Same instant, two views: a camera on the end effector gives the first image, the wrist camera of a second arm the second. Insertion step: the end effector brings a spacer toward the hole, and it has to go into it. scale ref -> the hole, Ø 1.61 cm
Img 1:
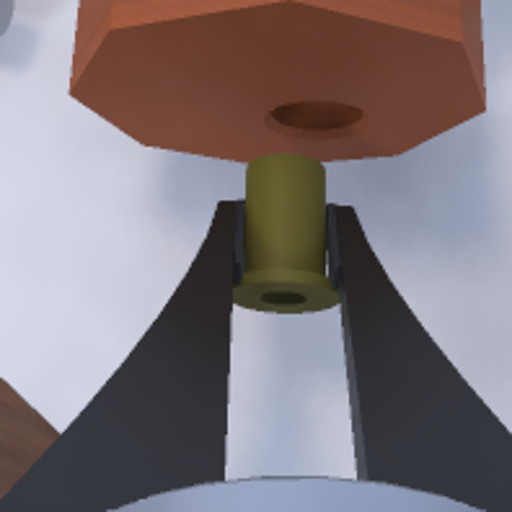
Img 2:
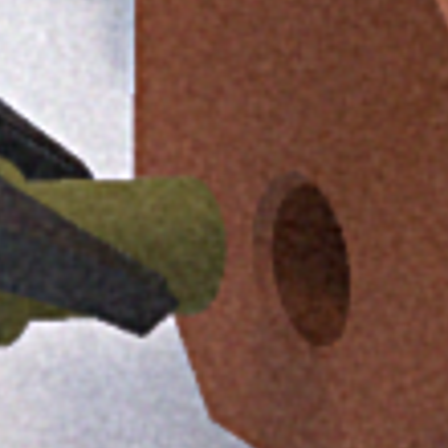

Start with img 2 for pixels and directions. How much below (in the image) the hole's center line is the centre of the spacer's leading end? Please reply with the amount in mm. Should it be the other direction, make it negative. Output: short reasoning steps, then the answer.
Tip at (189, 245), hole at (299, 267)
Gap along the axis ≈ 9.3 mm
Pushed straight in, it lands at (275, 234)
Its miss has a component of 35.8 px toward the top of the picture
Scale that way ≈ 10.12 px/mm
Offset = 35.8 / 10.12 = 3.5 mm
Answer: -3.5
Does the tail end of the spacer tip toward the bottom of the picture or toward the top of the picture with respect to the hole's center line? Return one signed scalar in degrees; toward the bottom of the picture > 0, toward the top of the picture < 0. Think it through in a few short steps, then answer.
Tip at (189, 245)
10 mm back along its center line: (98, 249)
If it were straight, that would be at (95, 258)
The difference has a component of 8.7 px toward the top of the picture
At about 10.21 px/mm, that's 8.7 / 10.21 = 0.9 mm
Its tail end leans asin(0.9 / 10) = 5° that way, so its tip points toward the bottom of the picture
Answer: -5
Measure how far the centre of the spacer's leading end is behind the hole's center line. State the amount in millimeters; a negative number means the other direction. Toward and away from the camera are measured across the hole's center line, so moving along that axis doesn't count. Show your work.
Img 2: tip at (189, 245), hole at (299, 267)
Img 1: tip at (285, 170), hole at (316, 121)
Let g be the gap along the axis, d the offset away from img 2's camera, and s the offset downward in img 2
s ≈ -3.5 mm
In img 2 it looks 10.1 mm out along the axis: 0.88 g + 0.47 d = 10.1
In img 1 it looks -5.3 mm across the axis (right is positive): -0.8 d + 0.6 s = -5.3
Solving: g = 9.3 mm, d = 4.0 mm
Answer: 4.0
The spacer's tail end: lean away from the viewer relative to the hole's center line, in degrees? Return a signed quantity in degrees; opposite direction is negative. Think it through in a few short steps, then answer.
If it were straight, the spacer would be seen about 64° from end-on
It's seen about 60° from end-on
Its tail end leans 64 - 60 = 4° toward the viewer, so its tip points away from the viewer
Answer: -4
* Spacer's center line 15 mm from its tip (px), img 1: (284, 252)
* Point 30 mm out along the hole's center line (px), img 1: (314, 290)
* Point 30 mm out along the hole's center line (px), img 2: (14, 306)
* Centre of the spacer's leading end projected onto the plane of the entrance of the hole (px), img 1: (286, 120)
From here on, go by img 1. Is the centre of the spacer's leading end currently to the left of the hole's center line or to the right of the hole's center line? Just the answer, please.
Left
